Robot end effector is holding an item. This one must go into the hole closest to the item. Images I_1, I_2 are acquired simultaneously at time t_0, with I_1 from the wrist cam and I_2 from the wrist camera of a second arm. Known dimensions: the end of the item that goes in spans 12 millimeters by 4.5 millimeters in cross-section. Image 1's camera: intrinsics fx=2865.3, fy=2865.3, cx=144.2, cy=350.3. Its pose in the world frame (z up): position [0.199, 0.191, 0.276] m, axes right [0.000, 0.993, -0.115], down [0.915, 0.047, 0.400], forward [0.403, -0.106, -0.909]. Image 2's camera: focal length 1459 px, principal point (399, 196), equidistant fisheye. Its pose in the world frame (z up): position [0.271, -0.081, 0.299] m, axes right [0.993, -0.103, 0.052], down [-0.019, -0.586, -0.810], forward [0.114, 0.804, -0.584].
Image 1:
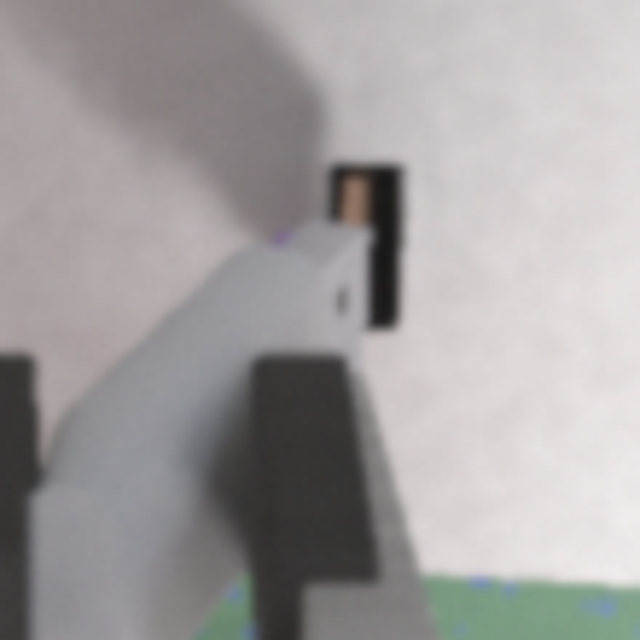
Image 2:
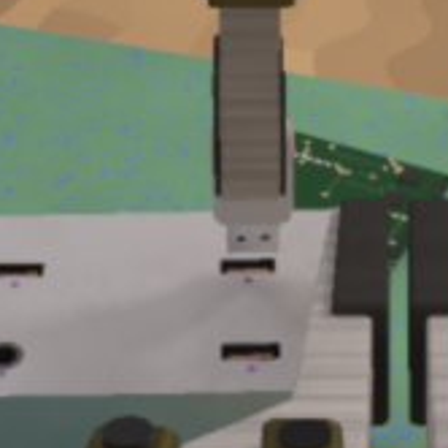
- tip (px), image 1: (335, 304)
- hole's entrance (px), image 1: (365, 247)
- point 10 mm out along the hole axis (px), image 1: (358, 302)
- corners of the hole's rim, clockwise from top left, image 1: (330, 160), (406, 163), (399, 332), (325, 329)
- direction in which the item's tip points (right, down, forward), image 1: [0.38, -0.36, 0.85]
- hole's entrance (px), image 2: (247, 266)
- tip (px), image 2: (253, 245)
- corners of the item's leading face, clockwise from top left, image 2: (227, 238), (279, 236), (279, 252), (227, 253)
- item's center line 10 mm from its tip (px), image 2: (252, 218)
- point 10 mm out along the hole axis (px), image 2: (247, 231)
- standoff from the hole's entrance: 7.3 mm
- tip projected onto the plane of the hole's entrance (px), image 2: (253, 270)
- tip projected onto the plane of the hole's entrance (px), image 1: (341, 264)
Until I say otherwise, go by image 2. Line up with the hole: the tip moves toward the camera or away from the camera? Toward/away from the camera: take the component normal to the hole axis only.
away
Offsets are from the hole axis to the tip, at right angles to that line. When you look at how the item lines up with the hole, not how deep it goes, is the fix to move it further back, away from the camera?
Yes
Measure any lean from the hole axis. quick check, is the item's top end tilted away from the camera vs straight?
no
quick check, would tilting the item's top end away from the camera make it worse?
no
